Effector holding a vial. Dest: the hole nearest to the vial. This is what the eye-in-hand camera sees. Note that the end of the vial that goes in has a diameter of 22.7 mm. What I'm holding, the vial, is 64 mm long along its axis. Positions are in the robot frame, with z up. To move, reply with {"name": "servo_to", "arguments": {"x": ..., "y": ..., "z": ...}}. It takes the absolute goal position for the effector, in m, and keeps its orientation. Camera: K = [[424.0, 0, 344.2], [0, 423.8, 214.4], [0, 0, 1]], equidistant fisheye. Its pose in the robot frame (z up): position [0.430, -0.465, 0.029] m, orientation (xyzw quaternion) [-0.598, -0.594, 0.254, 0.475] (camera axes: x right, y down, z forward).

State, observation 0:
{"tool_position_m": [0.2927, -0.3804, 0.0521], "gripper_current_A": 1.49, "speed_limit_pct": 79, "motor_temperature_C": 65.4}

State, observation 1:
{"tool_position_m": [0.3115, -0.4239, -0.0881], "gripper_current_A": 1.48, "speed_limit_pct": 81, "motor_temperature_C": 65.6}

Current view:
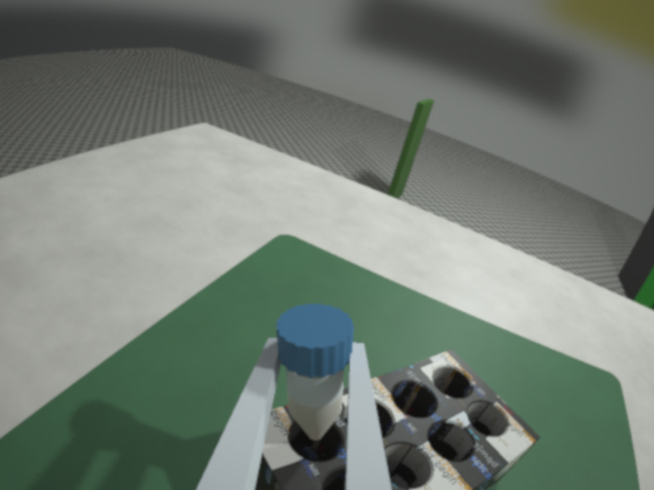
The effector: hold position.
{"name": "servo_to", "arguments": {"x": 0.3115, "y": -0.4239, "z": -0.0881}}
